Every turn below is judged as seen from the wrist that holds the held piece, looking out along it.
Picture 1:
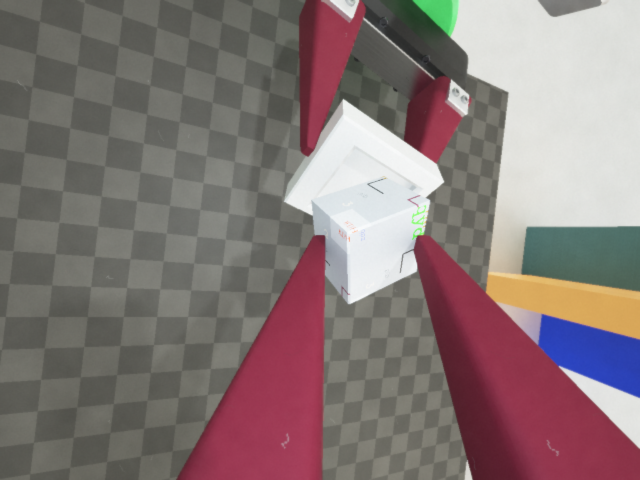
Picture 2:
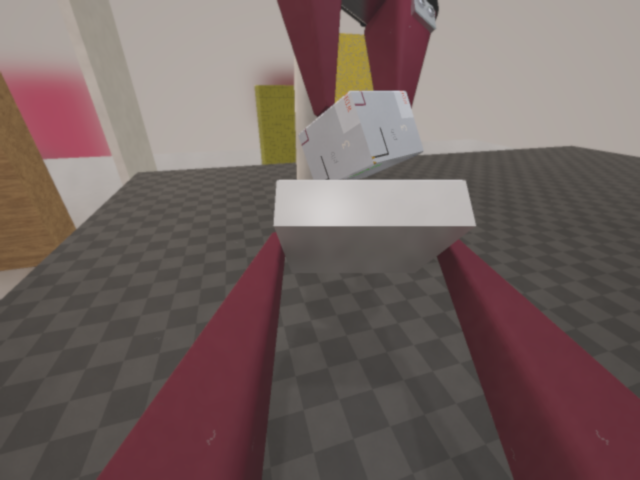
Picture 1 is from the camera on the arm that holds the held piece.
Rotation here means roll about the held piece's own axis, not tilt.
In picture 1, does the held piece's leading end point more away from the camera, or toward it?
away
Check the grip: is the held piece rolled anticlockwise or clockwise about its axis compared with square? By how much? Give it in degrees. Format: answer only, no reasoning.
anticlockwise, 4 deg
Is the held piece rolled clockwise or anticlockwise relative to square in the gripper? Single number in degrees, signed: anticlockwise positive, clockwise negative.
4
